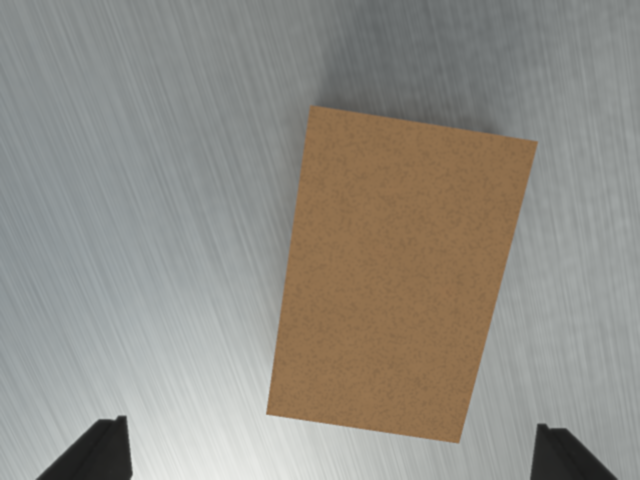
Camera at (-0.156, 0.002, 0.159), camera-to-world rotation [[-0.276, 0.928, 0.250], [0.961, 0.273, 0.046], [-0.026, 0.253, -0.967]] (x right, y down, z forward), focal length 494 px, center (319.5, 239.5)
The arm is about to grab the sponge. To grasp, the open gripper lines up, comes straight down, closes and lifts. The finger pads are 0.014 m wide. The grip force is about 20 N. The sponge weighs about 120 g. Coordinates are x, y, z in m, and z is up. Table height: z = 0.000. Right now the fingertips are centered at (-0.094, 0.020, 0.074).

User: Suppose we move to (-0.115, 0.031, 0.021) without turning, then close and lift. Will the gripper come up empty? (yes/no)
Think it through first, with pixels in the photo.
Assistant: Open fingertips: (252, 277) and (525, 280)
Their height above the table: 0.021 m
Way in: clear.
The fingers overlap it by 0.005 m from their tips.
Width at the pads: 0.062 m
Once gripped, the pads press on it about 10° from head-on.
Weight: about 120 g
Center of mass: (386, 274), 0.001 m horizontally from the middle of where it's gripped
The pads can hold that.
Answer: no

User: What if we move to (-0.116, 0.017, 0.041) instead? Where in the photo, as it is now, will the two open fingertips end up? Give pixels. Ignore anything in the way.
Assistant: (186, 283) and (504, 287)

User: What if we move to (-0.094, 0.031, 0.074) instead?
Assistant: (185, 459) and (586, 467)

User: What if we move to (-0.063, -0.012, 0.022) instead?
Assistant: (80, 390) and (334, 394)

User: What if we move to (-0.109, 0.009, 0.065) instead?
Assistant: (112, 343) and (497, 349)
